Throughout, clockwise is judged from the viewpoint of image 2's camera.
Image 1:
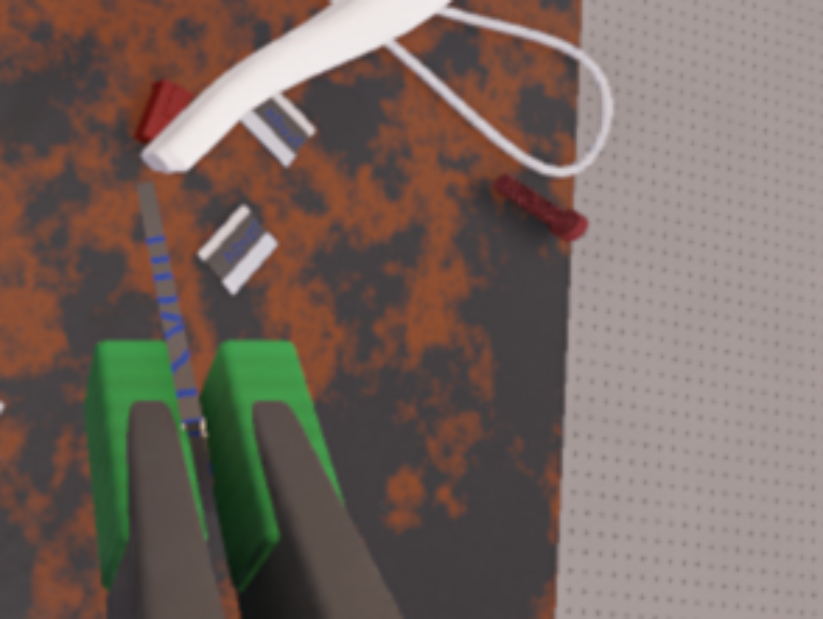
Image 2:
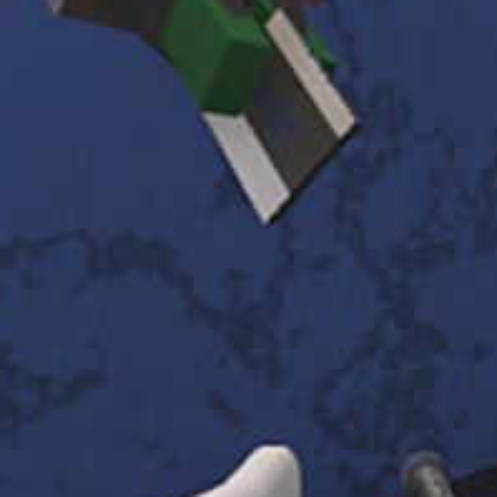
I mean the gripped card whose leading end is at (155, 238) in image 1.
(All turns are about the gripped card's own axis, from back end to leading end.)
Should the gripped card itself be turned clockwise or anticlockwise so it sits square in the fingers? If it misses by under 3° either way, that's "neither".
anticlockwise
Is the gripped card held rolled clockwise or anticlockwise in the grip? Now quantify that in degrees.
16° clockwise
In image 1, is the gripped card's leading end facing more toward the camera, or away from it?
away
